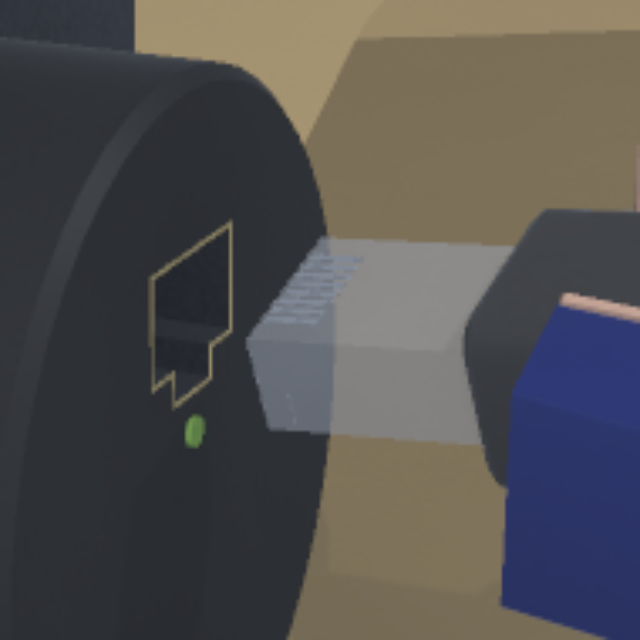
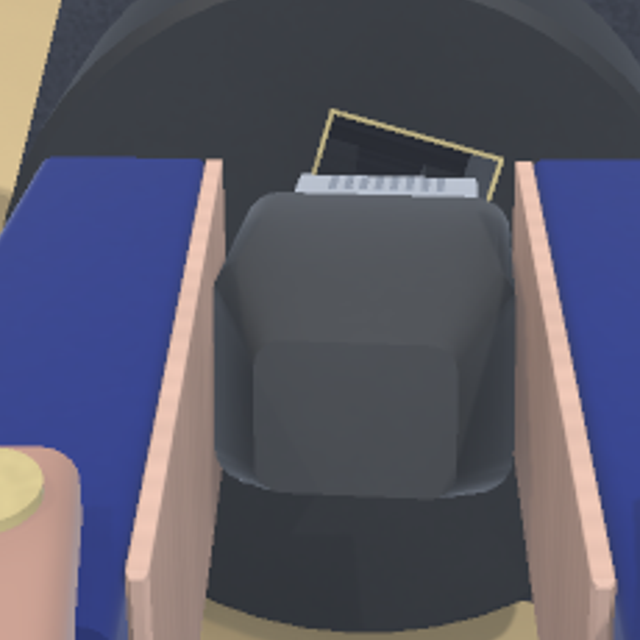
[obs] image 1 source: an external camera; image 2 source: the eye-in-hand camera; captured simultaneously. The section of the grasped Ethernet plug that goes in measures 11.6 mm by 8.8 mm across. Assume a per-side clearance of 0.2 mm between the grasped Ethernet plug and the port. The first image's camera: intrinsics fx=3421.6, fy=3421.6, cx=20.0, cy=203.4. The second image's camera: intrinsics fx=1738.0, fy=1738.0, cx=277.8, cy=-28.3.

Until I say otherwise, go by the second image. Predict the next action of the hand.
Swing the grasped Ethernet plug's rear end 7 degrees to the far side, pivoting on its leading end. Turn it 16 degrees clockwise, as seen from its rear end. Shift the grasped Ethernet plug 0.9 mm right. Then guide it straight in.
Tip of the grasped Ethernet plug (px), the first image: (292, 331)
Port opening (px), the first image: (192, 305)
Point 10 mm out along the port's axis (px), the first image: (339, 326)
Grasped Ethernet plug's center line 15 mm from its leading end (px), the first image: (517, 345)
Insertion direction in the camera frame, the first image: [-0.89, -0.12, 0.43]
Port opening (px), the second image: (402, 182)
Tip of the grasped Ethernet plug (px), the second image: (388, 223)
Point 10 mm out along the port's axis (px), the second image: (401, 236)
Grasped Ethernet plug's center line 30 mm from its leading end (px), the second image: (361, 383)
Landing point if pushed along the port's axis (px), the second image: (389, 185)
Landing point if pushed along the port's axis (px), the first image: (187, 316)
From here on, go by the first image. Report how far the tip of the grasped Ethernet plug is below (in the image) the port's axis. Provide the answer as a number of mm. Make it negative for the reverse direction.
0.7
